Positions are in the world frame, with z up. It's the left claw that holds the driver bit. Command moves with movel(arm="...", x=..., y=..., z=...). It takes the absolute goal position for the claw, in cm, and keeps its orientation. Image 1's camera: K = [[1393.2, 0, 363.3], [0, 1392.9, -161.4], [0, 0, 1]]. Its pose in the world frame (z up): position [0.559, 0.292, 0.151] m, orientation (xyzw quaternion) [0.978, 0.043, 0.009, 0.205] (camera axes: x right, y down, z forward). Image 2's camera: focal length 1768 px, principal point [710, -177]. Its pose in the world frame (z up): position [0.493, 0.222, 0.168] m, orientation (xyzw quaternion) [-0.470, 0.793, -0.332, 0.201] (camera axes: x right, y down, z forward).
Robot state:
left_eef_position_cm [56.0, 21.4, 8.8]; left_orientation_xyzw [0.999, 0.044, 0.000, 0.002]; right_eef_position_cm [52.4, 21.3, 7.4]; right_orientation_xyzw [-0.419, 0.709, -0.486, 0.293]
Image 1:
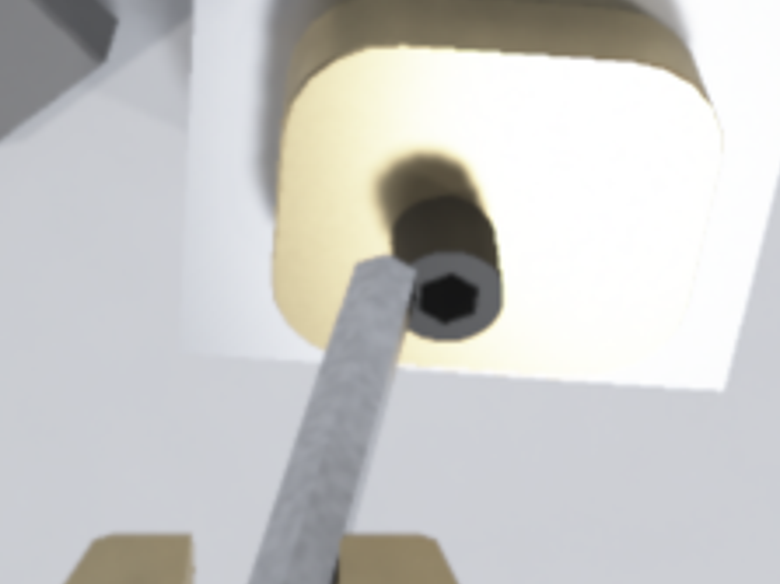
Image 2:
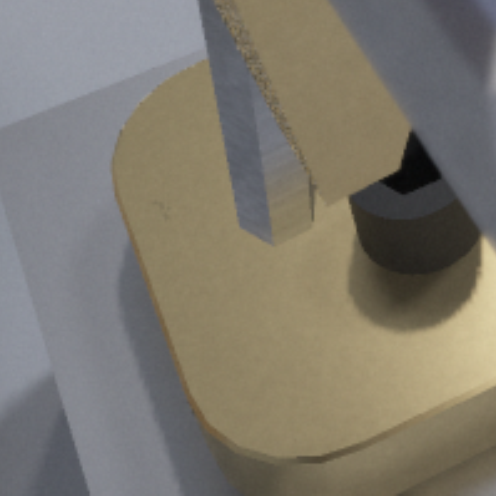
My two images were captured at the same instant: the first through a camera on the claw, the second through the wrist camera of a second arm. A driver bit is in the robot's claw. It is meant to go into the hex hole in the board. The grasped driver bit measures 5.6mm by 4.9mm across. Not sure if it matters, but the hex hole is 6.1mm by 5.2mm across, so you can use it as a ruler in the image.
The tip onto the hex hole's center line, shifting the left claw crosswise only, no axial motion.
movel(arm="left", x=56.7, y=20.3, z=8.8)
